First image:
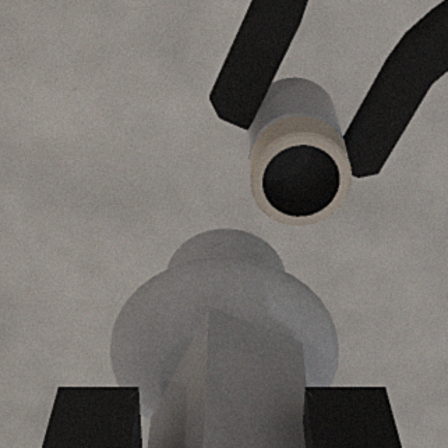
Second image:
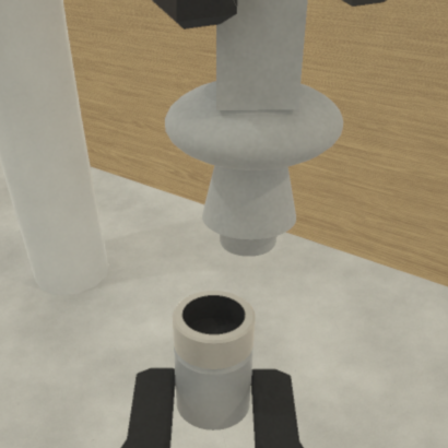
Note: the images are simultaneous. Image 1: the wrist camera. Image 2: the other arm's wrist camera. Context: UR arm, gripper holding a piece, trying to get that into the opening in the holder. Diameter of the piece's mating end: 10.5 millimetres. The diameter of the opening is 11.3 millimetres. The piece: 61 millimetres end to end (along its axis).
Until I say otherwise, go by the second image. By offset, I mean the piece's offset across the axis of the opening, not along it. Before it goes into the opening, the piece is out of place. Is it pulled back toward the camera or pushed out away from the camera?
Pushed out
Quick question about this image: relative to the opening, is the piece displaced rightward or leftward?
It's displaced rightward.
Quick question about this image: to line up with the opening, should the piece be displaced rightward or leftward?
It should be displaced leftward.
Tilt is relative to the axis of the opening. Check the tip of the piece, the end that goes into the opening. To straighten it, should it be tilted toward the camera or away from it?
Away from it
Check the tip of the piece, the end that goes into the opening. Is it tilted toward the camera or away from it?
Toward the camera
